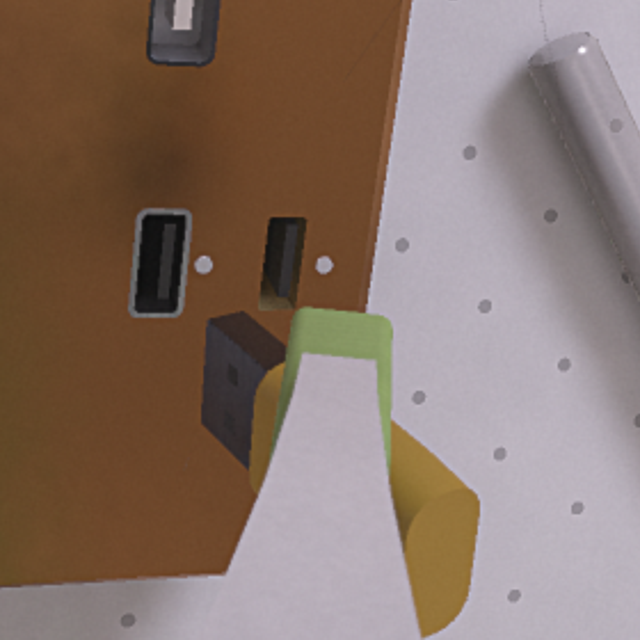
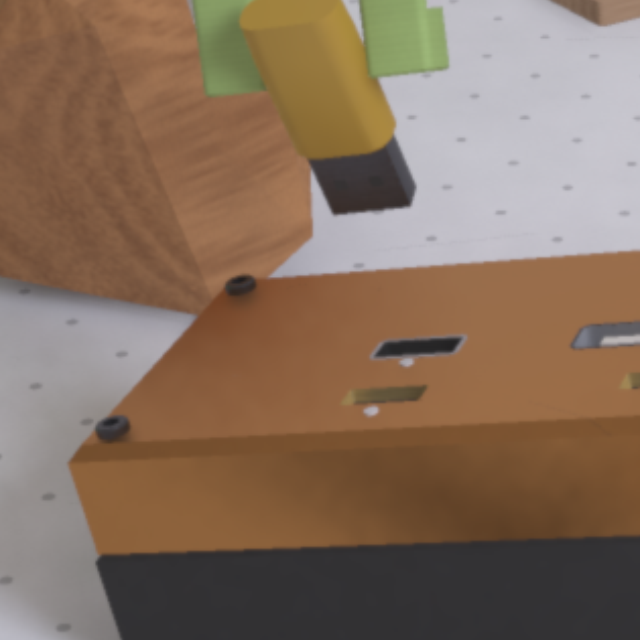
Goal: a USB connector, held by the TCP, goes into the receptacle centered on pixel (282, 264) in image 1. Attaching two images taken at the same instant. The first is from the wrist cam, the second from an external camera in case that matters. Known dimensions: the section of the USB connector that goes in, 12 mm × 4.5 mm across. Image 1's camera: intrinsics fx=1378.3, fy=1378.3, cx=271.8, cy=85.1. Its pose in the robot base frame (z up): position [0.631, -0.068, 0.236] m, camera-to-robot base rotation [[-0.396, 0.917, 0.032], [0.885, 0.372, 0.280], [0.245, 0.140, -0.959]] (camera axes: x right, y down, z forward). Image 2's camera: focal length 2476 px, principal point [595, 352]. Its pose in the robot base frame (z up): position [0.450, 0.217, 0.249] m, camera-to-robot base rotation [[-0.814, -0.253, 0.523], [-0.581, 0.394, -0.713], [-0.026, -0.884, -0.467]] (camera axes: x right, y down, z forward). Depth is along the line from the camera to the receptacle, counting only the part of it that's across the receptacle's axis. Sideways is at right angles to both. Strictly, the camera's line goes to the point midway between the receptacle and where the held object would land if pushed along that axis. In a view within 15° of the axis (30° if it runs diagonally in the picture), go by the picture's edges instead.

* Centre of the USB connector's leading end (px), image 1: [221, 366]
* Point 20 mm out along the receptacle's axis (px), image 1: [326, 345]
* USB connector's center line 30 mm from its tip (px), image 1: [401, 530]
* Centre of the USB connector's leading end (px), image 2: [375, 201]
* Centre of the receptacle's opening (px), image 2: [384, 395]
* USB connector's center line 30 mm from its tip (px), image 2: [302, 37]
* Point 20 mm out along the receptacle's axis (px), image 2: [350, 267]
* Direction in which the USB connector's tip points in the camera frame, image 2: [0.26, 0.69, 0.67]
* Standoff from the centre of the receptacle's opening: 24.5 mm
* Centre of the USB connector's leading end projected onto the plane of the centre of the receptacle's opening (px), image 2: [414, 355]
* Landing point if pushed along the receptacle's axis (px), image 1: [181, 261]
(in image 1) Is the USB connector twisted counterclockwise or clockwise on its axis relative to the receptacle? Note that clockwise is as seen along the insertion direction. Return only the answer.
Counterclockwise
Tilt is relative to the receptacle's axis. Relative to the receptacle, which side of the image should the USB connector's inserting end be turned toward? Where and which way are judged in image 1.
Right
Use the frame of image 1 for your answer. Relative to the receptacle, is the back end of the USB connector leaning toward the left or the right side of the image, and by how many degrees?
Toward the right side, 17 degrees
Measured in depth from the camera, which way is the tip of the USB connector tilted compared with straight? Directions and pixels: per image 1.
Toward the camera
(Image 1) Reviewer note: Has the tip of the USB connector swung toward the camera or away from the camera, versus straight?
The tip has swung 9° toward the camera.
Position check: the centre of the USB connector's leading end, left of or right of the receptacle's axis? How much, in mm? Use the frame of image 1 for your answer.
Left, 10.8 mm
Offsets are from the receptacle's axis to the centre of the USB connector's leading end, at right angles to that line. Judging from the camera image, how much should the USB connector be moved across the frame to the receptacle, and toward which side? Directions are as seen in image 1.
10.8 mm toward the right
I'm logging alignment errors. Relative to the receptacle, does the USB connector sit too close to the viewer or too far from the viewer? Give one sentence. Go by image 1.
It sits too close to the viewer.
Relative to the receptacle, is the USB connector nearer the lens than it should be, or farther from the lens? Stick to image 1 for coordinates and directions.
Nearer
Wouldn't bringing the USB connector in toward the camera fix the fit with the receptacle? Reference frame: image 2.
Yes
